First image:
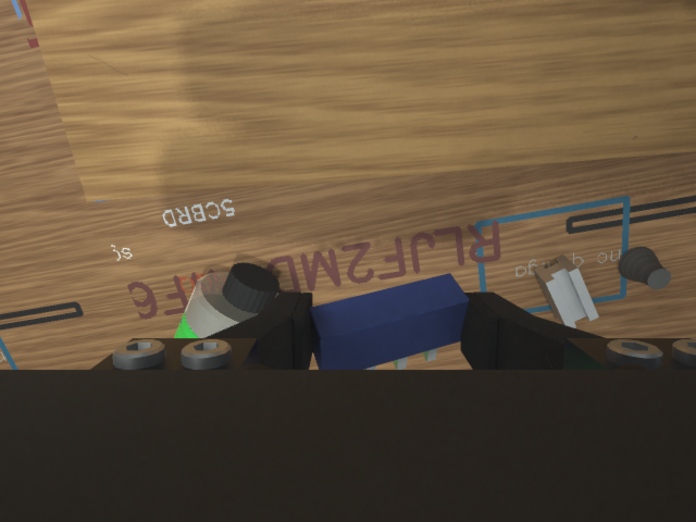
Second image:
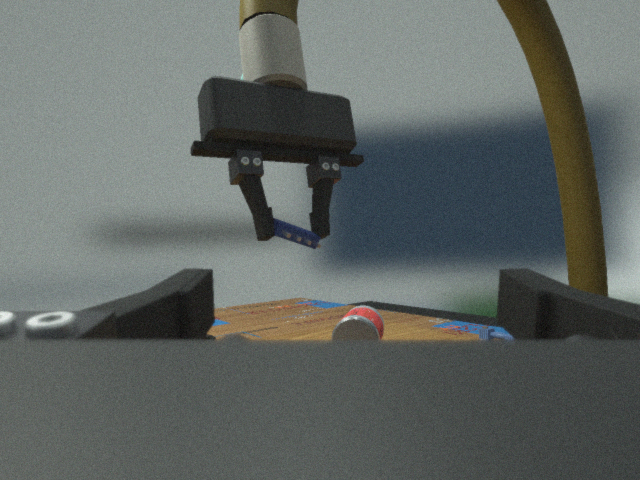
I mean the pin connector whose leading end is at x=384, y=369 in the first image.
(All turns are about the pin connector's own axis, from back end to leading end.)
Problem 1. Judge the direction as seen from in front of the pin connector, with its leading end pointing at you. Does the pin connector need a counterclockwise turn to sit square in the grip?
yes

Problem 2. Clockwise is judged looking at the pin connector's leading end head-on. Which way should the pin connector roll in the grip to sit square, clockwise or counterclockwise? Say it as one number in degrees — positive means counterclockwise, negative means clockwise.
19

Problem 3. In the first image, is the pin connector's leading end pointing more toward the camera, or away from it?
away

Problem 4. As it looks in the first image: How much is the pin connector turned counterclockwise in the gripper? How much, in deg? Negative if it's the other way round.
19
